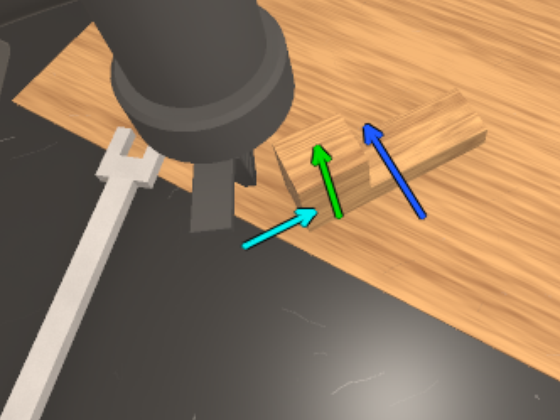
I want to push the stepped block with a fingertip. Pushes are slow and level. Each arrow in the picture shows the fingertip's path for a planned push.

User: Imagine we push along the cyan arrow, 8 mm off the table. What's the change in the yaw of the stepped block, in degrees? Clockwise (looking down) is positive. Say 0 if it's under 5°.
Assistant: 0
